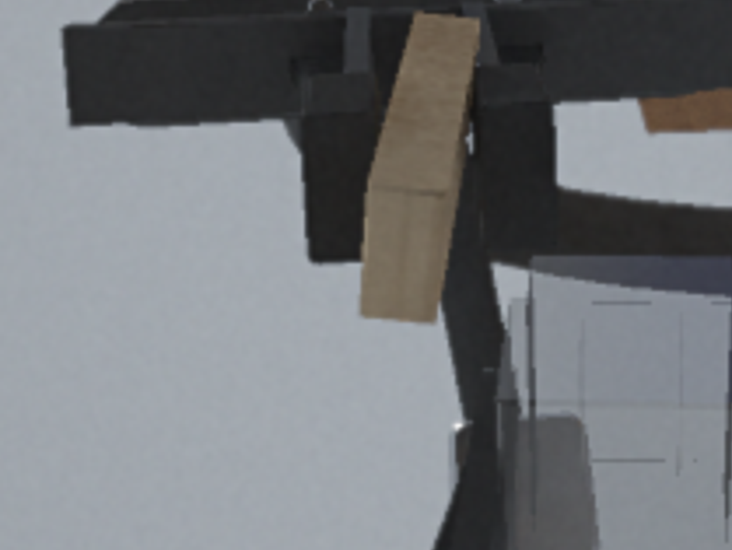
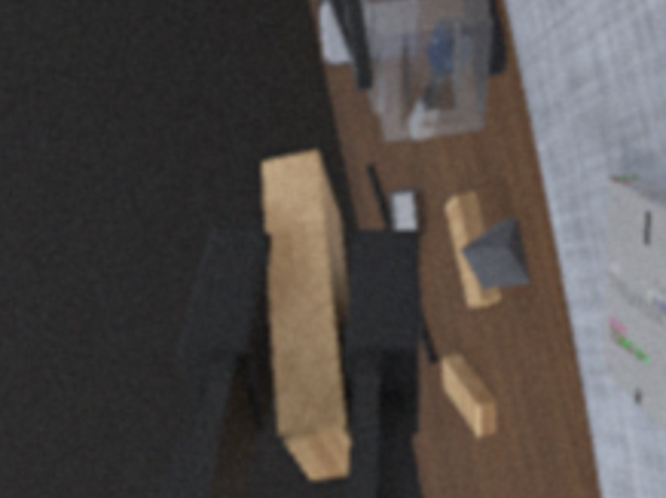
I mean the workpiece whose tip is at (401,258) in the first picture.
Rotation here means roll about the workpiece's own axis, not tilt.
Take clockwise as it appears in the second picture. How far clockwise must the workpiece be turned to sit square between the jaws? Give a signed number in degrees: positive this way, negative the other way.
6
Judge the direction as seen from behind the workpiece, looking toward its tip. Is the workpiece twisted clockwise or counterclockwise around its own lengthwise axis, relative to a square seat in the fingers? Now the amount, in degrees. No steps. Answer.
6° counterclockwise
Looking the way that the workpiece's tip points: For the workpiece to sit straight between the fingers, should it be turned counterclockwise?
No
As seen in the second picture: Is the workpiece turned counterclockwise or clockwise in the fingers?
Counterclockwise
